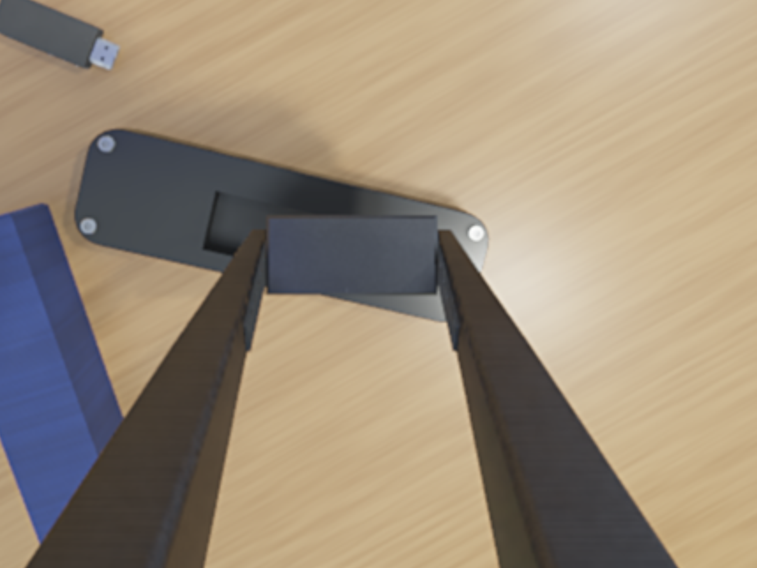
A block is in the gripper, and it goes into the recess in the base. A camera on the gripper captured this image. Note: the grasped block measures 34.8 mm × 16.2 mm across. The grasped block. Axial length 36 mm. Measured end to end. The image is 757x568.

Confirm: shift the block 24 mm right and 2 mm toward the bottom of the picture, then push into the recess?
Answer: Not yet. That move goes the wrong way. Tilt the block's tail end 4° right and 8° toward the bottom of the picture, pivoting on its leading end. Roll it 14° clockwise, as seen from its tail end. Shift the block 24 mm left and 2 mm toward the bottom of the picture. Then push it straight in.
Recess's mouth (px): [268, 234]
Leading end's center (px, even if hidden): [351, 245]
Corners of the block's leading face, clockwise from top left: [287, 217], [415, 217], [415, 274], [287, 274]
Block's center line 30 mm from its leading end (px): [351, 253]
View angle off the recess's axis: 11°
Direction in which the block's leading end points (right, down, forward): [0.00, 0.04, 1.00]
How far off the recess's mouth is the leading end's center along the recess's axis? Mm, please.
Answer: Hard to tell from nearly end-on: probably 18 to 38 mm. A side view would settle it.
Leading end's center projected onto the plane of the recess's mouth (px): [345, 226]
